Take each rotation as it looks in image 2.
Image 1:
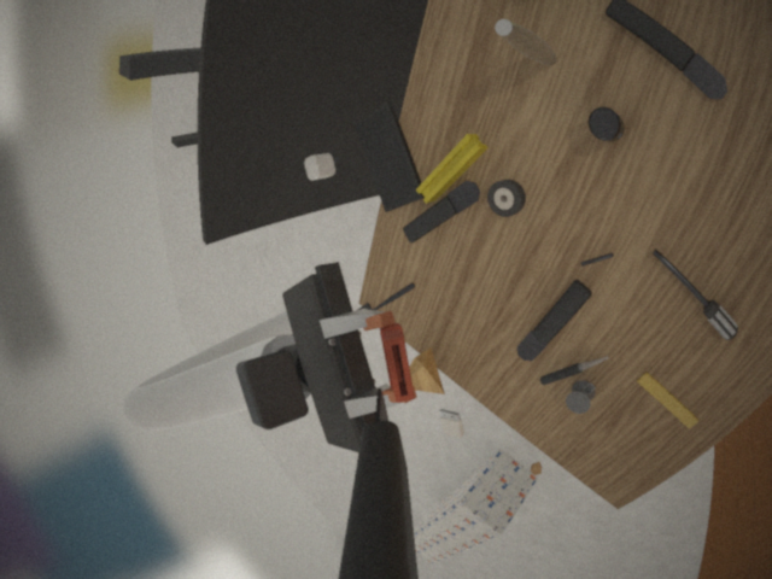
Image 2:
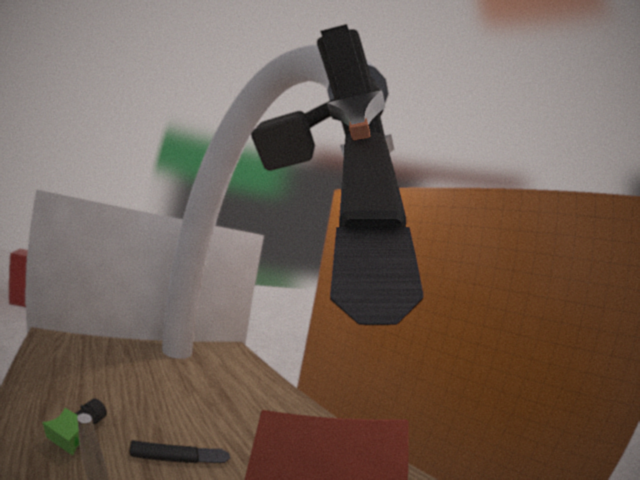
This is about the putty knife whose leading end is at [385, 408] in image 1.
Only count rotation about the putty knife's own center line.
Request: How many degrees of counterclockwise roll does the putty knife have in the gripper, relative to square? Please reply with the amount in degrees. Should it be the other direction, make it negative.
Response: -12
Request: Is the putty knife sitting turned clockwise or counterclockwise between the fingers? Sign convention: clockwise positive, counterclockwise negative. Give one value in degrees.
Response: 12
